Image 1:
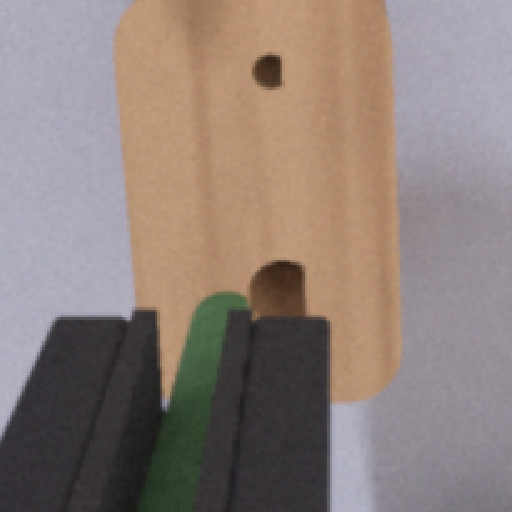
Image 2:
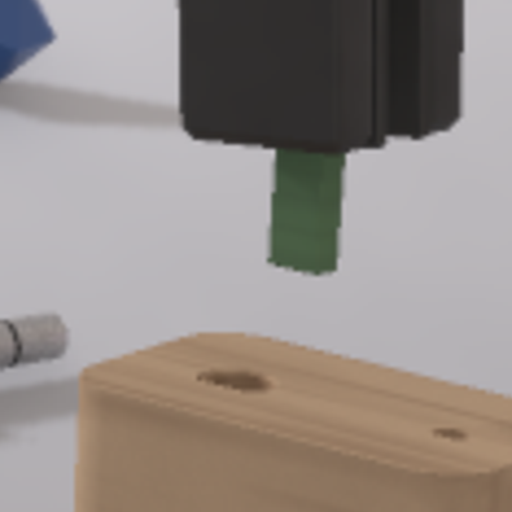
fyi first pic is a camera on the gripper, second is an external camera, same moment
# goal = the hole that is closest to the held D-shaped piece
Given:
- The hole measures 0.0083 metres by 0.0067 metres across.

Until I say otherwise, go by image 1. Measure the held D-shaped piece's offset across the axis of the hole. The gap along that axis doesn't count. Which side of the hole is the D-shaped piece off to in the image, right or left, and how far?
Left, 6 mm
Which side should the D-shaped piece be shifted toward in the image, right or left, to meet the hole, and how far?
Right, 6 mm
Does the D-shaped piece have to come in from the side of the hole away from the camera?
No
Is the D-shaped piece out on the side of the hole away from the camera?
No
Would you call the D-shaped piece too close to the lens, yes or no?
Yes
